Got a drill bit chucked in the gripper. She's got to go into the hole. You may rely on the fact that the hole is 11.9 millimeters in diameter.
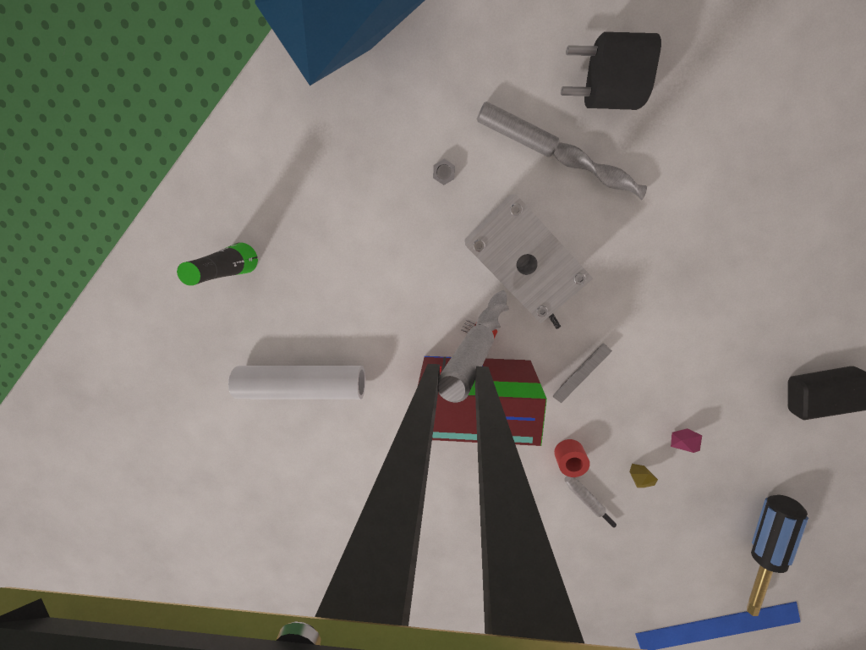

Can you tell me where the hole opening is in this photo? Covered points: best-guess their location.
(526,264)
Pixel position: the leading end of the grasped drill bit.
(502,299)
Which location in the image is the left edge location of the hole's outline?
(516,264)
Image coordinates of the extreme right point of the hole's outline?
(537,264)
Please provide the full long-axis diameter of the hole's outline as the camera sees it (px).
22 px
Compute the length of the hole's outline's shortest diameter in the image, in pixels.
20 px
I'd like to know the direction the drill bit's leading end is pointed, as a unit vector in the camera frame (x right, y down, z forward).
[0.31, -0.32, 0.89]
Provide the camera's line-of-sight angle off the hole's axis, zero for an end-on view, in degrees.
13°
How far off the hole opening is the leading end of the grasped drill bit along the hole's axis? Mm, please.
Can't tell exactly when looking along the axis: roughly 2 to 26 mm. A side view would help.
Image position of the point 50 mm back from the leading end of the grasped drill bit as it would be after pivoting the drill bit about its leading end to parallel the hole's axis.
(513,327)
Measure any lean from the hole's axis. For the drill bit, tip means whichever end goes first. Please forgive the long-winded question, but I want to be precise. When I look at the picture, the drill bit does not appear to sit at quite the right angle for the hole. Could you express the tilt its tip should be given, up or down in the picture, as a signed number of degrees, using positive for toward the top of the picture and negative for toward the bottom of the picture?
-2°
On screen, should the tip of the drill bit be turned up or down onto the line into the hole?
down
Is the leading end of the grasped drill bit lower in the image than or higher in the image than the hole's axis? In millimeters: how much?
lower, 18.8 mm
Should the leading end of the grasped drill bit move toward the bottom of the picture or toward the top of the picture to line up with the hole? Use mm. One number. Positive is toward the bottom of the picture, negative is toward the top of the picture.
-18.8
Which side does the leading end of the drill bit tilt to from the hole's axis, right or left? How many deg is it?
right, 14°
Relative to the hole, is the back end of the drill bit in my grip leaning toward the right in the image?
No
